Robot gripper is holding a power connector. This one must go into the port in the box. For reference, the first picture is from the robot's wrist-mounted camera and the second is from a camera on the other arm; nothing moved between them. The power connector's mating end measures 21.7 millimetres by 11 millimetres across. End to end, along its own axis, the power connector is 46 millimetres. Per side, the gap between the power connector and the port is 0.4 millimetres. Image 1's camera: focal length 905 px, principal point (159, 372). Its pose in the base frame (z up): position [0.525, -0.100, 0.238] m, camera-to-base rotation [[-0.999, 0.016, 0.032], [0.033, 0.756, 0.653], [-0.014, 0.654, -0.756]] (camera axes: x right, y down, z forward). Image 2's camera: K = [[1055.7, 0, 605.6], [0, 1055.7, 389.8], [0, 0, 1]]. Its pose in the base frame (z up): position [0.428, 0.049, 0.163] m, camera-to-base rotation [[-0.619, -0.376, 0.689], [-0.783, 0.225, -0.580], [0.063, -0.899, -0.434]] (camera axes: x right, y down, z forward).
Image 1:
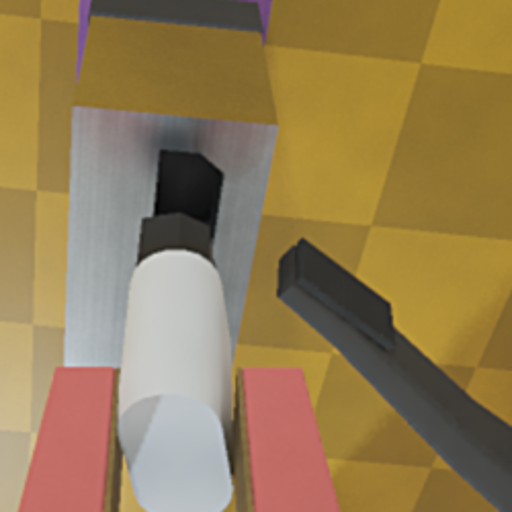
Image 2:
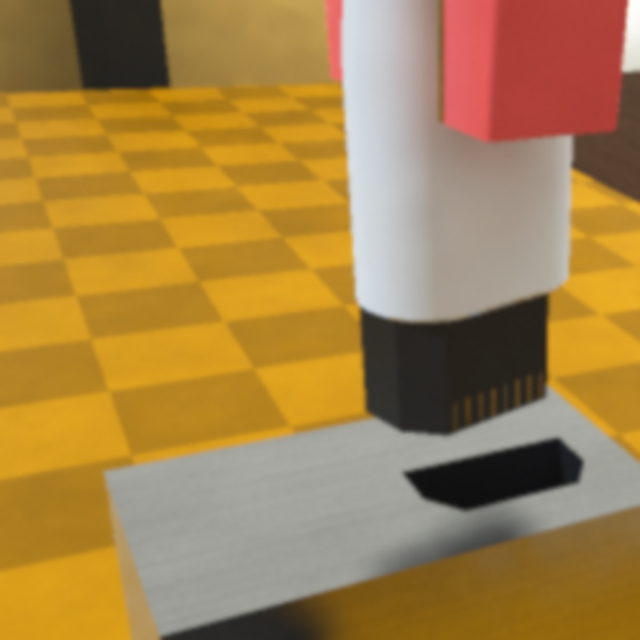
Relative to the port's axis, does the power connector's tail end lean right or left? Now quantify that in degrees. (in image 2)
left, 1°
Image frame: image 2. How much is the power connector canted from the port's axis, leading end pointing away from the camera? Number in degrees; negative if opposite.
-1
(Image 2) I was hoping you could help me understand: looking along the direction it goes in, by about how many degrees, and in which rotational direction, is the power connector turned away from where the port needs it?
15° counterclockwise
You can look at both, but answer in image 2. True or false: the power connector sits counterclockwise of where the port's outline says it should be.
True.
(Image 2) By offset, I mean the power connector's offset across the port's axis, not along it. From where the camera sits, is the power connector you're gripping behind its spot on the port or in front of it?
In front
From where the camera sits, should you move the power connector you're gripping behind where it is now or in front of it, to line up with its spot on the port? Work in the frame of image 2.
Behind
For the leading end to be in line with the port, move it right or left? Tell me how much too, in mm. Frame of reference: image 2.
right, 4.3 mm
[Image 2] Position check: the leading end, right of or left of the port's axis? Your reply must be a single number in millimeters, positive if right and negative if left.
-4.3
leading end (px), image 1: (183, 266)
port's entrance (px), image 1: (186, 209)
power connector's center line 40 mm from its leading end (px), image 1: (177, 428)
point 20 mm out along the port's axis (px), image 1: (187, 272)
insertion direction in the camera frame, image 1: [0.01, -0.65, 0.76]
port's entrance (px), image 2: (502, 474)
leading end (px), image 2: (468, 402)
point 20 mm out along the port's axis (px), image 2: (506, 328)
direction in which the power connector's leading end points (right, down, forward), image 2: [-0.04, 0.91, 0.42]
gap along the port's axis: 11.2 mm
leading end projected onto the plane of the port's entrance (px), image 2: (468, 483)
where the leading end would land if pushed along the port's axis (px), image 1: (183, 231)
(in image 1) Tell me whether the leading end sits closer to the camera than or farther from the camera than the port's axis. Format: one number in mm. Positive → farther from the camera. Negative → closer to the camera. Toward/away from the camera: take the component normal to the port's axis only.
4.7
